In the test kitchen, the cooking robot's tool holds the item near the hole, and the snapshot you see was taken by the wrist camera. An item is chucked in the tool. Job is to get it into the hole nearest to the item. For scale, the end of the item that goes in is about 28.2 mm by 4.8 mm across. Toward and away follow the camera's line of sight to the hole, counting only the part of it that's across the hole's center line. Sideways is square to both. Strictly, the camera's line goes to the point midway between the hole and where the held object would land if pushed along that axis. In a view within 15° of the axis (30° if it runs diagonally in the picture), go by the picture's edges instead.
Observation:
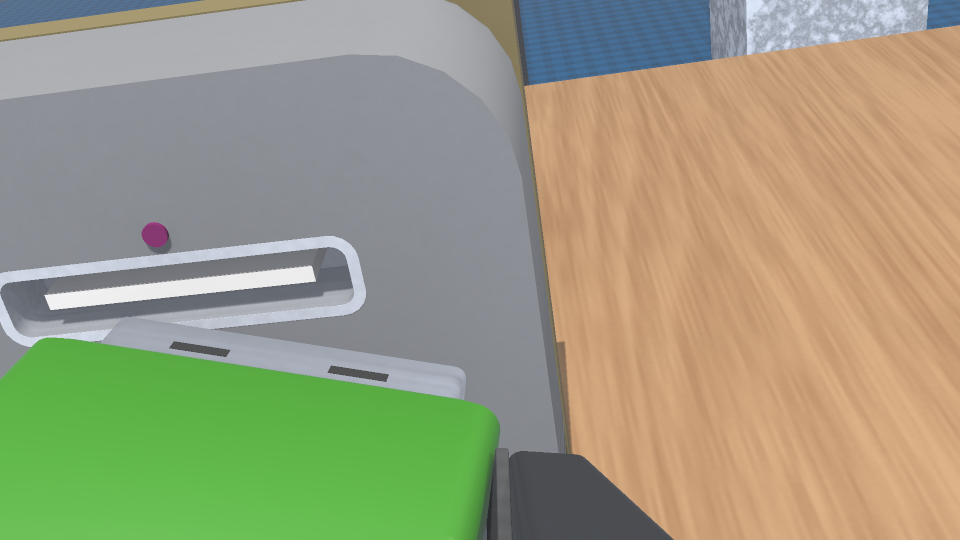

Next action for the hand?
Tilt the item's tail end 5.9 degrees right, pivoting on its leading end. Turn it 13.1 degrees counterclockwise, as seen from its tail end. Shift the item 10.5 mm left. Then guide it straight in.
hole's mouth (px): (176, 293)
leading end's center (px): (291, 364)
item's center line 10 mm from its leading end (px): (248, 442)
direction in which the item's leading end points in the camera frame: [0.14, -0.47, 0.87]
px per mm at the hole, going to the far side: 10.2
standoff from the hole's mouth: 3.2 mm
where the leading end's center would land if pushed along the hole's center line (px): (298, 342)
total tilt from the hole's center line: 6.1 degrees
